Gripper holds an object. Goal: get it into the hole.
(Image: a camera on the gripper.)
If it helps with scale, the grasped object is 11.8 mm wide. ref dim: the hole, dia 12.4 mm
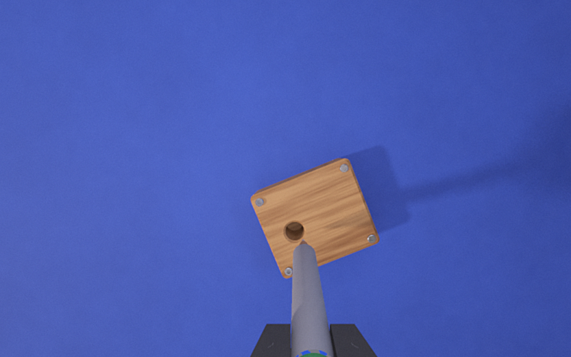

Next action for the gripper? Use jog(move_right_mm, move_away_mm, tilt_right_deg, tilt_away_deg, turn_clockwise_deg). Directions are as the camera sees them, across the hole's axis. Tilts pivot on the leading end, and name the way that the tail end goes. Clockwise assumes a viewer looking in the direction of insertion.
jog(-4.6, -1.9, 1, -2, 0)
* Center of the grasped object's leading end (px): [303, 240]
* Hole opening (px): [294, 231]
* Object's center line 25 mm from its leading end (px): [304, 260]
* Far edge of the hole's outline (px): [295, 241]
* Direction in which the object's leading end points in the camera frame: [0.01, -0.12, 0.99]
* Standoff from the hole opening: 10.8 mm
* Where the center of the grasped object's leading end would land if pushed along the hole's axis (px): [302, 234]
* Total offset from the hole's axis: 5.0 mm
